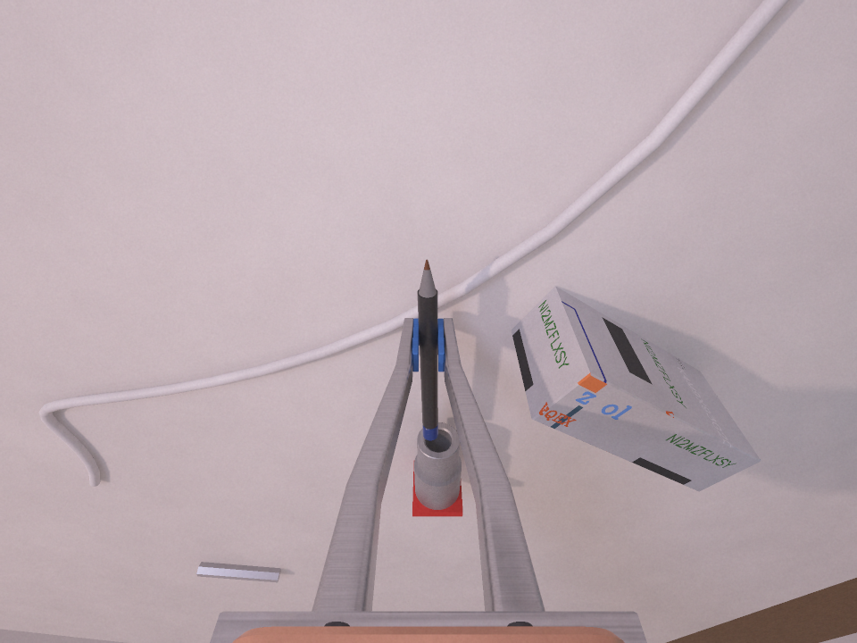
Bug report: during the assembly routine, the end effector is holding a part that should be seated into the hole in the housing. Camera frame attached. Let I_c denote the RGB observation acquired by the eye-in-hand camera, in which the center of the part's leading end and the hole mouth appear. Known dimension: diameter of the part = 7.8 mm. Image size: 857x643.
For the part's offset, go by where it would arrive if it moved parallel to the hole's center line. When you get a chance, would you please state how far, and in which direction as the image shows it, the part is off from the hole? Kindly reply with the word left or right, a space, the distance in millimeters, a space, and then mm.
left 4.2 mm
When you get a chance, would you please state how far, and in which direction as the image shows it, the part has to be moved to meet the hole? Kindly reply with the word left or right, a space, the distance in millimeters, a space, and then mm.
right 4.2 mm
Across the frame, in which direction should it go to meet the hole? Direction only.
right
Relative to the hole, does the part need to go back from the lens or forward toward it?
Back from the lens, 3.8 mm.
